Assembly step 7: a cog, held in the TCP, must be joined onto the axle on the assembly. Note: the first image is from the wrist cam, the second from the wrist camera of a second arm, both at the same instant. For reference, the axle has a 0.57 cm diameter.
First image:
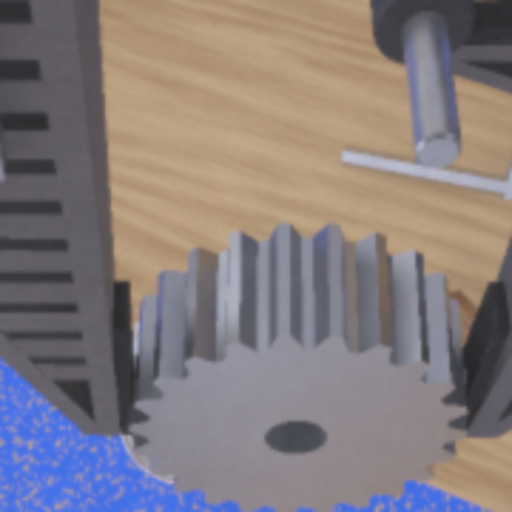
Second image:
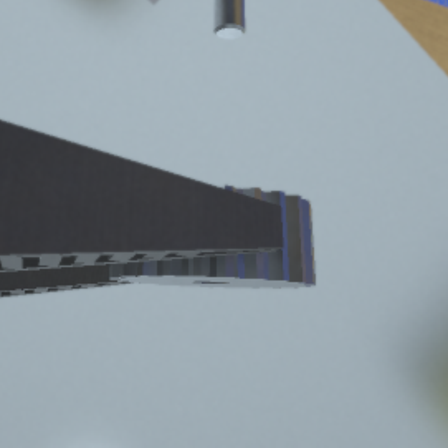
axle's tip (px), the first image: (438,154)
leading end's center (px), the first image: (295,335)
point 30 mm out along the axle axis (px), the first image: (462,362)
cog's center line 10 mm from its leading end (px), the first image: (295,411)
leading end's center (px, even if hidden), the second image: (210,203)
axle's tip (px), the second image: (229,33)
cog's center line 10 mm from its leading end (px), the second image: (210,262)
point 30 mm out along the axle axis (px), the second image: (233,209)
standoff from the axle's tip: 25.8 mm
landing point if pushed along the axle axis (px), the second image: (209,70)
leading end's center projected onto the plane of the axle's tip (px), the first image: (287,159)
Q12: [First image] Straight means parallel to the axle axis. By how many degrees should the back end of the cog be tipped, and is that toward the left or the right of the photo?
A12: 1.7°, toward the right.
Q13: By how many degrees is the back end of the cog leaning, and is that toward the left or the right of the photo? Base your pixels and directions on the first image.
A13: 1.7°, toward the left.
